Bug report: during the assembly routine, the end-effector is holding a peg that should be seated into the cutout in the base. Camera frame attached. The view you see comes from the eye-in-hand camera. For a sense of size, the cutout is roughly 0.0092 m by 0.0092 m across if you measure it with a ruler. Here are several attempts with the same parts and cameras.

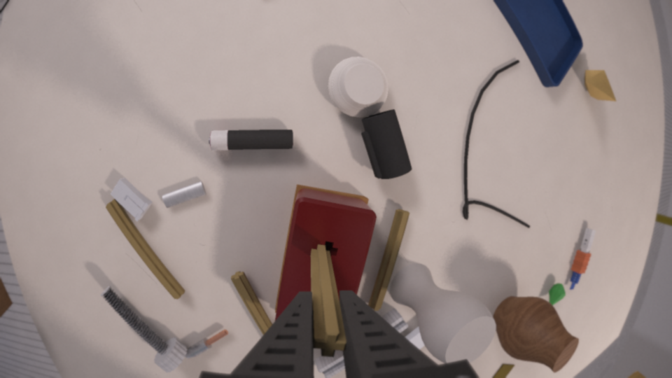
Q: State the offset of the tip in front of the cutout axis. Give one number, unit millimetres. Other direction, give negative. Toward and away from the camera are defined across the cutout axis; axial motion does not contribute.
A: 0
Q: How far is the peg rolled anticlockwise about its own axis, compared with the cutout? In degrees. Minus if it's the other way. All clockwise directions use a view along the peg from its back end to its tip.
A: 3

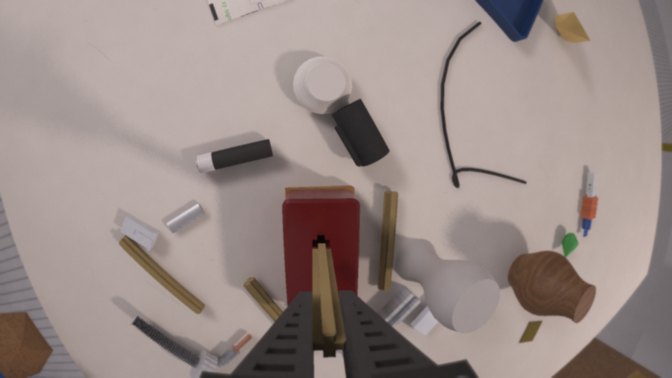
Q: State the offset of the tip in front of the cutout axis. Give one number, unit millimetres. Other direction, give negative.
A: 0
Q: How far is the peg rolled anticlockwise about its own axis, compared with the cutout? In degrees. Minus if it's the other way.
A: 0

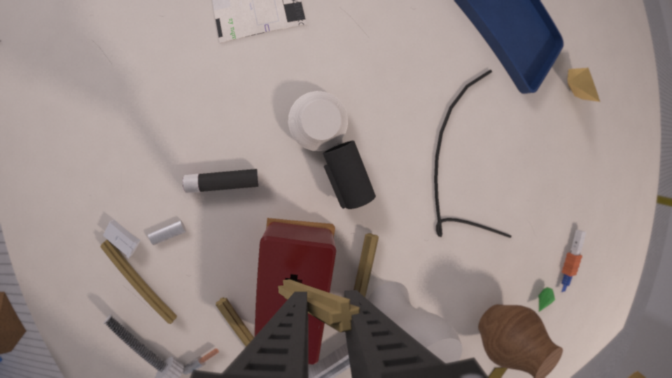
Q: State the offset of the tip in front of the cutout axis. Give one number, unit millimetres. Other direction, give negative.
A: 3
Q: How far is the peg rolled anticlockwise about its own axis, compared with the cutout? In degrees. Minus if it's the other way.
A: 8

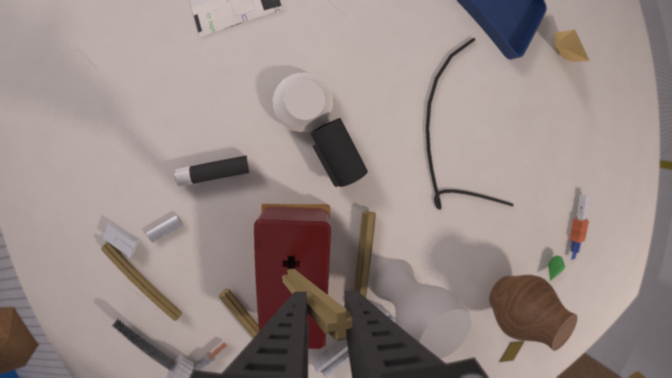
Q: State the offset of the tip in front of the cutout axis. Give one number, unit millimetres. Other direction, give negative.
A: -1
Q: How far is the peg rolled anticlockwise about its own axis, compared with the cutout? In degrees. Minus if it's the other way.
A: 3

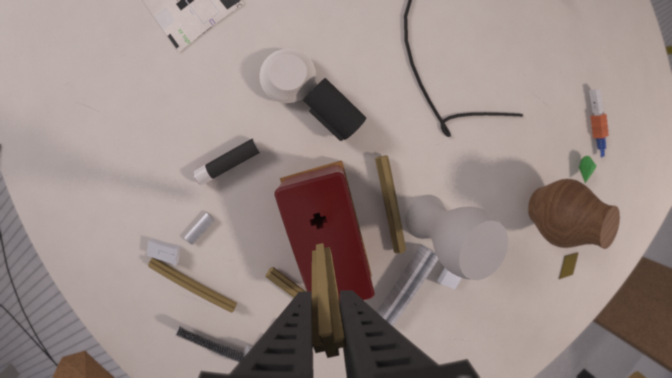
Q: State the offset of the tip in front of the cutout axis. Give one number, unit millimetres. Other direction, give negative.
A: -7
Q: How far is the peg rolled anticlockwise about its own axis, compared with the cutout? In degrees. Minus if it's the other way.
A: -2

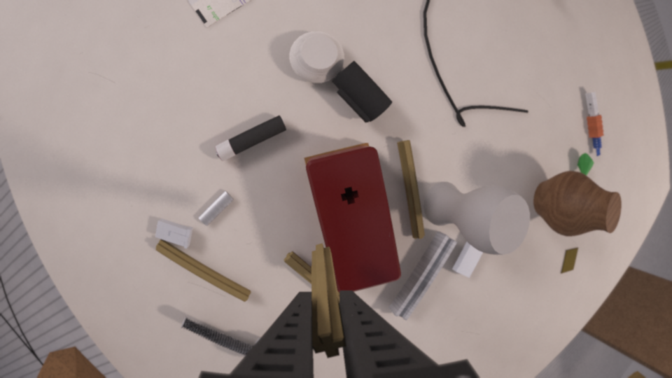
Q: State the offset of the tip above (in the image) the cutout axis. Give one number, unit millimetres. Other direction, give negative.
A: -23
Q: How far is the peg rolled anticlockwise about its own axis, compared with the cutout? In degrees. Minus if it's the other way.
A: 2

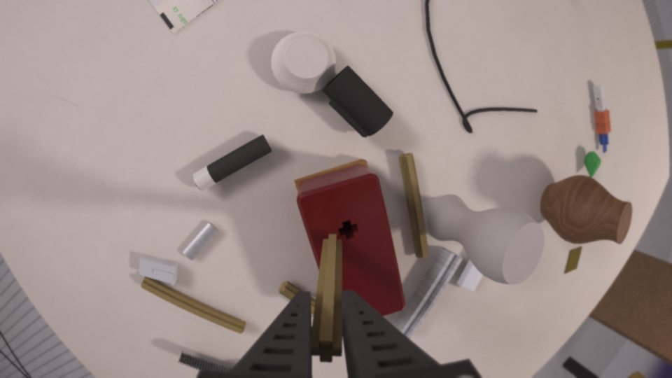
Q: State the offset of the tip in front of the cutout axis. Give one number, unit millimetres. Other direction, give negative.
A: -3
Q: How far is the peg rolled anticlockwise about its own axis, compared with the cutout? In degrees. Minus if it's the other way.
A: -16

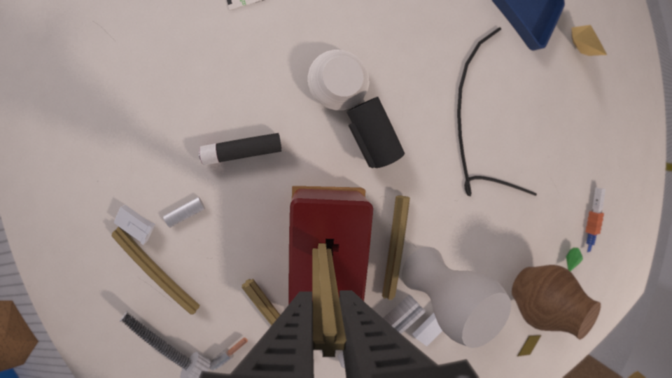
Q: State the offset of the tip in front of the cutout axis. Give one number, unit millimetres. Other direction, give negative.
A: -1
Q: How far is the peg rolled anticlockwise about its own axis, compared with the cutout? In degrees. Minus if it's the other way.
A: 1
